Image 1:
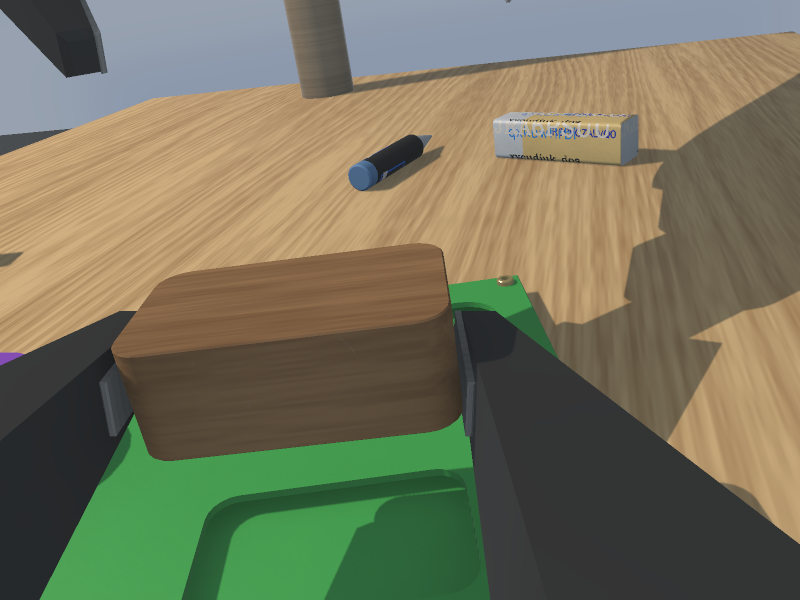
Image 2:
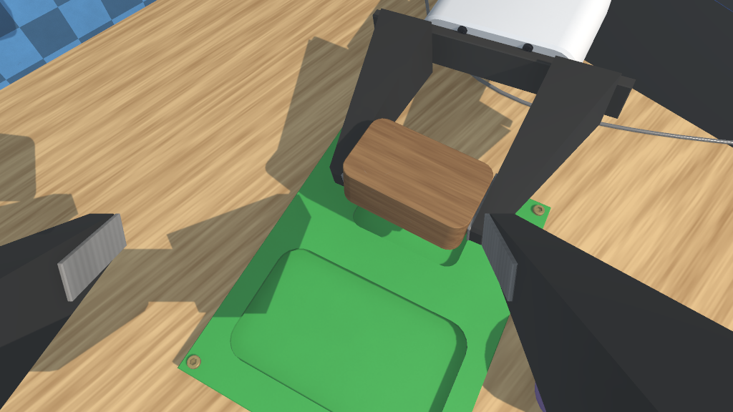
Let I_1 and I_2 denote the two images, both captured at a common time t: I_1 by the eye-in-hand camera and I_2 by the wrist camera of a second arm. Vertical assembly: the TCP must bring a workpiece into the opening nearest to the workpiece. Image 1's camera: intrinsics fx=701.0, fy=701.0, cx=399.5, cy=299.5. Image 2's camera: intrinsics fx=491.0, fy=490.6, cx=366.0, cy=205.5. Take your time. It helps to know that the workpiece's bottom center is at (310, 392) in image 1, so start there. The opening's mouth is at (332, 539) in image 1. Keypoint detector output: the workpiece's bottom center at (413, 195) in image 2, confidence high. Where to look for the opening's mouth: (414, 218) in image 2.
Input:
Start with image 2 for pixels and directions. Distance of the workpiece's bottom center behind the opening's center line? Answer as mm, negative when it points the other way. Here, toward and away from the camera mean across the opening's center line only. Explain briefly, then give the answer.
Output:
Image 2: bottom at (413, 195), opening at (414, 218)
Image 1: bottom at (310, 392), opening at (332, 539)
Let g be the gap along the axis, d the offset away from image 2's camera, and s the offset to the right in image 2
s ≈ -2.7 mm
In image 2 it looks 10.1 mm out along the axis: 0.47 g + 0.88 d + 0.01 s = 10.1
In image 1 it looks 27.9 mm out along the axis: 0.73 g - 0.68 d - 0.04 s = 27.9
Solving: g = 32.6 mm, d = -5.9 mm
Answer: -5.9
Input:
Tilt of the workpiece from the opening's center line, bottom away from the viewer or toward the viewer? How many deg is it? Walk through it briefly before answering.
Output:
If it were straight, the workpiece would be seen about 31° from end-on
It's seen about 31° from end-on
Its tail end leans 31 - 31 = 0°
Answer: 0 degrees
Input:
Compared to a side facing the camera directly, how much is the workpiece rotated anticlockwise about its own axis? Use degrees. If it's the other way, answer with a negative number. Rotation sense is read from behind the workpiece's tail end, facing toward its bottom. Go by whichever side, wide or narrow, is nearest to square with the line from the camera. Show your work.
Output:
Across its bottom, its midline runs from (358, 168) to (471, 223)
Square to the camera, that would run from (351, 184) to (476, 207)
So it's rolled about 18° clockwise
Answer: -18
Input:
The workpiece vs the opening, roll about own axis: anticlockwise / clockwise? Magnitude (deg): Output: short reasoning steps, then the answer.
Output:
Across its bottom, its midline runs from (358, 168) to (471, 223)
Matched to the opening, that would run from (357, 170) to (472, 221)
So it's rolled about 2° clockwise
Answer: Clockwise, 2 degrees
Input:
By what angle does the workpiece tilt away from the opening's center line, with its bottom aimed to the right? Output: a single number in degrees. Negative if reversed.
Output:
0
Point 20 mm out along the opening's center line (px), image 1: (315, 463)
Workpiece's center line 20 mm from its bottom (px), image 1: (290, 302)
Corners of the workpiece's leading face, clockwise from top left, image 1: (190, 363), (452, 332), (466, 429), (137, 465)
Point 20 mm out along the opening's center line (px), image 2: (418, 199)
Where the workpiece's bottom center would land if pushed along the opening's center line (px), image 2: (407, 226)
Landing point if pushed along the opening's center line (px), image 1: (338, 517)
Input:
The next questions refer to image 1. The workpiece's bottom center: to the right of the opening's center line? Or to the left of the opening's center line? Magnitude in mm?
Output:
Right, 2.3 mm
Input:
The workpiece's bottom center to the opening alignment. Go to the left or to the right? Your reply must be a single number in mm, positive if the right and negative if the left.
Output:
-2.3
